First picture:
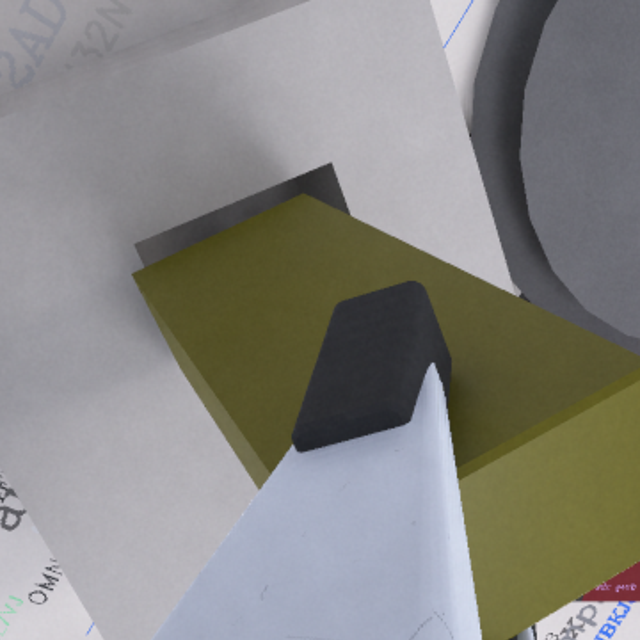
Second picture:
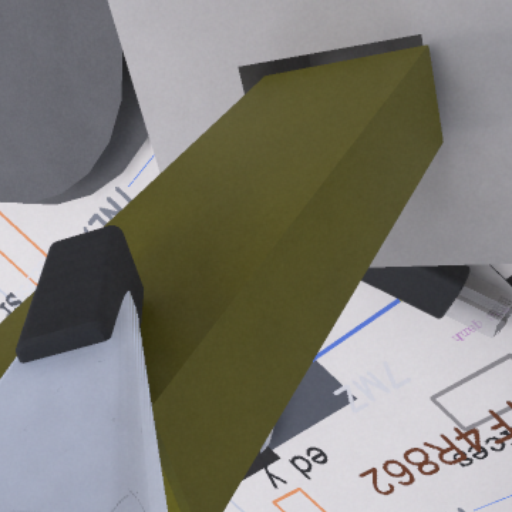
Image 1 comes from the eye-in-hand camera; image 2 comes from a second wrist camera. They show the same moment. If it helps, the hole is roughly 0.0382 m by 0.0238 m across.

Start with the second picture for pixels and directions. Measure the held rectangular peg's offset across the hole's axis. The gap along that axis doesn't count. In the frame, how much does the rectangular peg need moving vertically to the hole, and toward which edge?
2.3 mm, toward the bottom edge
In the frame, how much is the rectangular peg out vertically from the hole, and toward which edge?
2.3 mm, toward the top edge
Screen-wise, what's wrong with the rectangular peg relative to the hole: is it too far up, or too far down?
It's too far up on the screen.
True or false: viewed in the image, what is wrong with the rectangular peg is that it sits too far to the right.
True
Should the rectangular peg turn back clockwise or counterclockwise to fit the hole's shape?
clockwise
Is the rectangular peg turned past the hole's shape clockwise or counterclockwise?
counterclockwise
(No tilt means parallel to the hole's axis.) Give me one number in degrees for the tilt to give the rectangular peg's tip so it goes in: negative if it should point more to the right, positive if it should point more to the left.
+2°
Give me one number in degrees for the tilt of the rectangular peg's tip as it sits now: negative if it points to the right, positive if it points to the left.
-2°
